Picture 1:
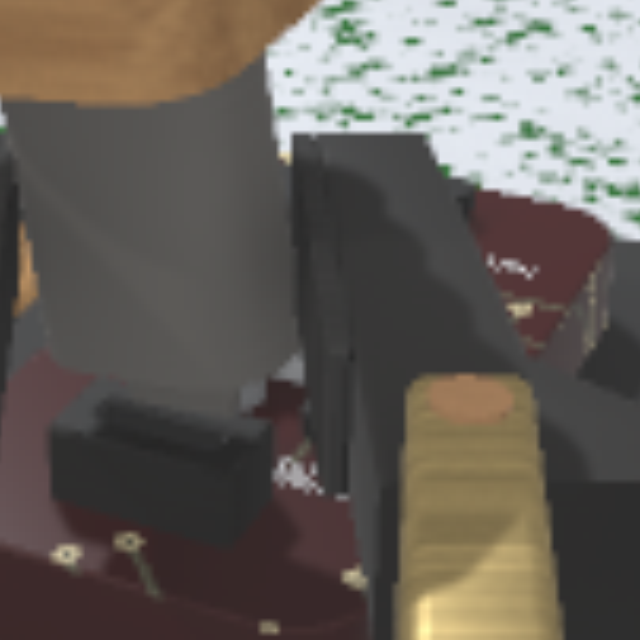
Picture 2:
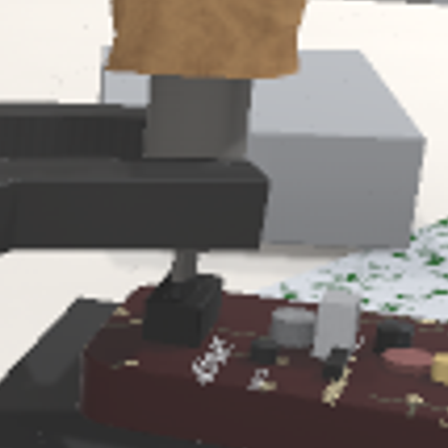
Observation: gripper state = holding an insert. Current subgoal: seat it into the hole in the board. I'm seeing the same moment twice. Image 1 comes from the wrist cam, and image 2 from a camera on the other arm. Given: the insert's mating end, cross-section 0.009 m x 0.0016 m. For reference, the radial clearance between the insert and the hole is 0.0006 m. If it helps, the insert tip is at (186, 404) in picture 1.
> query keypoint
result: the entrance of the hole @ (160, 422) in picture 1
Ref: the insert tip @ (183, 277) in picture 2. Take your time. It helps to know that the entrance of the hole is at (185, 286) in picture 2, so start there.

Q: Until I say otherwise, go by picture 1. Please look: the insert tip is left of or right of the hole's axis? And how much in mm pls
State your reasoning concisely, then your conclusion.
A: Lower end at (186, 404), hole at (160, 422)
Gap along the axis ≈ 2.2 mm
Pushed straight in, it lands at (186, 429)
Its miss has a component of 26.2 px right
Scale that way ≈ 13.04 px/mm
Offset = 26.2 / 13.04 = 2.0 mm
=> Right, 2.0 mm
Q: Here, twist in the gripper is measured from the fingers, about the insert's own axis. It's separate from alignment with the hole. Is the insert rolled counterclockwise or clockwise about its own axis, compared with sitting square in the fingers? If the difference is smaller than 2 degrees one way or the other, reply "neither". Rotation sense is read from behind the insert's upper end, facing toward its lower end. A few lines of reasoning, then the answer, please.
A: Across its lower end, its midline runs from (138, 396) to (235, 412)
Square in the fingers, that would run from (130, 411) to (242, 396)
So it's rolled about 30° clockwise
=> Clockwise
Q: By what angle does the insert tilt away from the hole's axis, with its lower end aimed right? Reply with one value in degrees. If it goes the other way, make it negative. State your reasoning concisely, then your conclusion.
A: Lower end at (186, 404)
30 mm back along its center line: (123, 38)
If it were straight, that would be at (180, 38)
The difference has a component of 57.1 px left
At about 14.2 px/mm, that's 57.1 / 14.2 = 4.0 mm
Its upper end leans asin(4.0 / 30) = 8° that way, so its lower end points right
=> 8
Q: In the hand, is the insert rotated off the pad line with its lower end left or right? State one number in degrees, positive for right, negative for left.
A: 9
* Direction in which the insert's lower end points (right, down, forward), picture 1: [0.15, 0.92, 0.37]
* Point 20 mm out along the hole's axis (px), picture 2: (198, 158)
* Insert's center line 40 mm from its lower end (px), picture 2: (208, 4)
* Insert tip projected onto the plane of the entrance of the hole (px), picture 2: (182, 291)
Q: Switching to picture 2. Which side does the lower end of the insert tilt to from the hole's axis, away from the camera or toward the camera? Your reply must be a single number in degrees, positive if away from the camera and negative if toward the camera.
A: -8
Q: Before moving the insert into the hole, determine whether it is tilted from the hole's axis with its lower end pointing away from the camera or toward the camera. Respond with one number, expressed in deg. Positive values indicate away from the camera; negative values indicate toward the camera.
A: -8
